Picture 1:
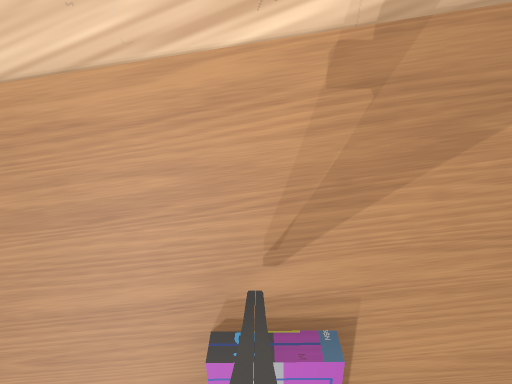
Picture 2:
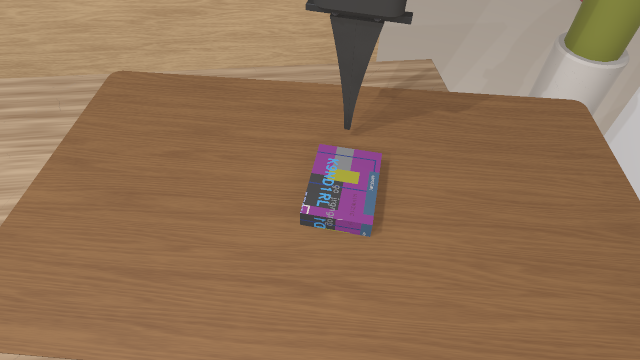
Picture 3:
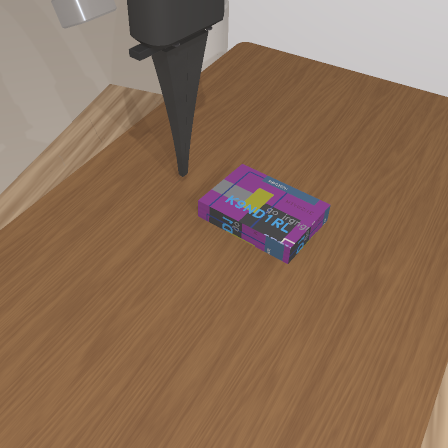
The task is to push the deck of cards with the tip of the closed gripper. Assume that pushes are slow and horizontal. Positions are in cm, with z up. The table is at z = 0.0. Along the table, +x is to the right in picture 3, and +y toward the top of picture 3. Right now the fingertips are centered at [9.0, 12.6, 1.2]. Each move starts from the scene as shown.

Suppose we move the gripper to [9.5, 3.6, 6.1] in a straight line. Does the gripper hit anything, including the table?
No.

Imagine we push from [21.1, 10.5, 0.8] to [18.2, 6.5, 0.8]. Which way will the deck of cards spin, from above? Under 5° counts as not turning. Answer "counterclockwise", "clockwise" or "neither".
clockwise

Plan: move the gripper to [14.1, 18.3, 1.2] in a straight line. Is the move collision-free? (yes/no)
yes

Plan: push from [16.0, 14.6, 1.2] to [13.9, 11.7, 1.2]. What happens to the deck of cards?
It slides, and turns counterclockwise by about 15° (seen from above).

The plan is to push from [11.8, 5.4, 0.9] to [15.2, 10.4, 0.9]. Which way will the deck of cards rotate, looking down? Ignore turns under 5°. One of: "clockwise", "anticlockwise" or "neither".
clockwise

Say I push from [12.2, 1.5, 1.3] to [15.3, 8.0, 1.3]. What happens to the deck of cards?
It slides along with almost no turn.

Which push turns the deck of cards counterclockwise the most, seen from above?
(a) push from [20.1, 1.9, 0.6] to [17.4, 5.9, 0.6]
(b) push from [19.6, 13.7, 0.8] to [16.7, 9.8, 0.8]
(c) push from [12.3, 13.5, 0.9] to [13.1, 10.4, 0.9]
(c)

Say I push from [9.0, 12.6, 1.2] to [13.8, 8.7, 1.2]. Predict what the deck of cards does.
It slides, and turns counterclockwise by about 5° (seen from above).

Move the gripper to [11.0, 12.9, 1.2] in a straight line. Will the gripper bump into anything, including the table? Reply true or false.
false

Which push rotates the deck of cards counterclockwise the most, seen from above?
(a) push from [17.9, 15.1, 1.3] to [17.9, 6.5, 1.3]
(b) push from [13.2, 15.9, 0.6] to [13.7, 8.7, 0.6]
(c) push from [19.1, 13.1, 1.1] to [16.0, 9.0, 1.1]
(b)
